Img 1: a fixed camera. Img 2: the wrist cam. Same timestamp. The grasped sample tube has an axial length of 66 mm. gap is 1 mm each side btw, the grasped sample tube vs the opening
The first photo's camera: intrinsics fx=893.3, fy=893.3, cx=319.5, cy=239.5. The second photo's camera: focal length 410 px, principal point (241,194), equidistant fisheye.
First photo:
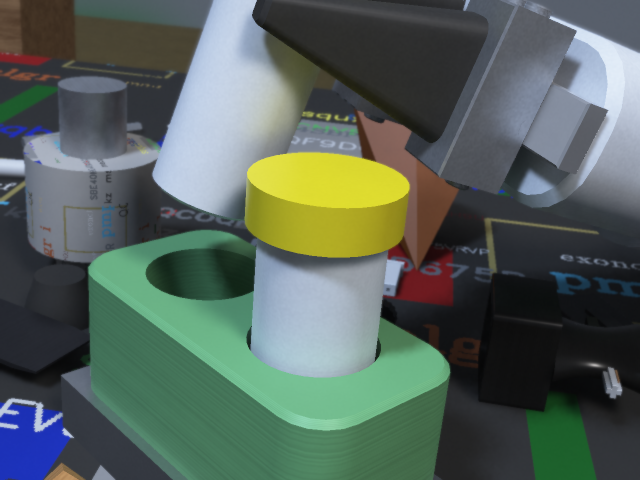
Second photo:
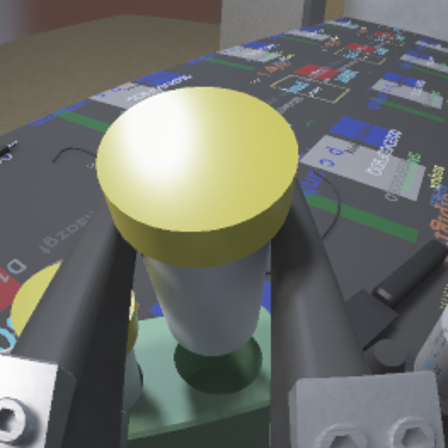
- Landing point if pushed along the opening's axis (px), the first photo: (204,277)
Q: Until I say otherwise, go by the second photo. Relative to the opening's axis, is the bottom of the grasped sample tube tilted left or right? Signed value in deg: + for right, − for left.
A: 3
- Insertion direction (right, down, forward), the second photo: [-0.07, 0.84, 0.54]
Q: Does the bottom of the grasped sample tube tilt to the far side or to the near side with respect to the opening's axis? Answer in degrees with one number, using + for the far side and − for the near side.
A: 18
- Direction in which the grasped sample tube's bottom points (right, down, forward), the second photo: [-0.02, 0.63, 0.77]
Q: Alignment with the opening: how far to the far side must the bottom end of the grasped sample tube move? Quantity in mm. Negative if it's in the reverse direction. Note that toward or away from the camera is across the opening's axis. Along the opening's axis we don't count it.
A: -1.1
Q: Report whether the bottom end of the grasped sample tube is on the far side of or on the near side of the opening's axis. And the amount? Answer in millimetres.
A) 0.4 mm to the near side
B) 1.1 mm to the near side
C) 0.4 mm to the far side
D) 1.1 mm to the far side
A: D
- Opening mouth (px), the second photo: (218,356)
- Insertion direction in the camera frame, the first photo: [-0.08, 0.92, 0.39]
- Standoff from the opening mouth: 20.8 mm
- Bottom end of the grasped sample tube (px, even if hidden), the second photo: (212,313)
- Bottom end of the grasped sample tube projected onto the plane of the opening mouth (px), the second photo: (211,353)
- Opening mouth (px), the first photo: (206,272)
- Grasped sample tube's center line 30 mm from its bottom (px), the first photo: (252,74)
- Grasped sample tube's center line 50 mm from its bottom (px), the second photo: (201,208)
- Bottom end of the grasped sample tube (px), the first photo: (207,196)
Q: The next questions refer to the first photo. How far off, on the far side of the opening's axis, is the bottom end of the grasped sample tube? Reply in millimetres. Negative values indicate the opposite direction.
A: -2.5
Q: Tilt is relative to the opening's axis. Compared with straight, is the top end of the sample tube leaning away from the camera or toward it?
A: Away
